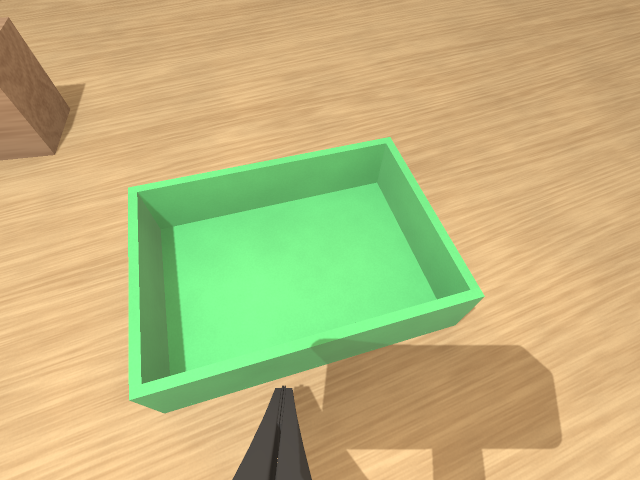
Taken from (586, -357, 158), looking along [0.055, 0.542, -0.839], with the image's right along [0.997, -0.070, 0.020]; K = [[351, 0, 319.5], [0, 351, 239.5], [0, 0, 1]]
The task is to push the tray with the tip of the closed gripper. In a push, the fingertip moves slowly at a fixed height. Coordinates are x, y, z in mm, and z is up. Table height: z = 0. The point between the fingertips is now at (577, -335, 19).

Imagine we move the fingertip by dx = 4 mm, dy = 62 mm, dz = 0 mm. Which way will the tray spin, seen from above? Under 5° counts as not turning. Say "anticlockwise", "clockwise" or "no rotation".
no rotation
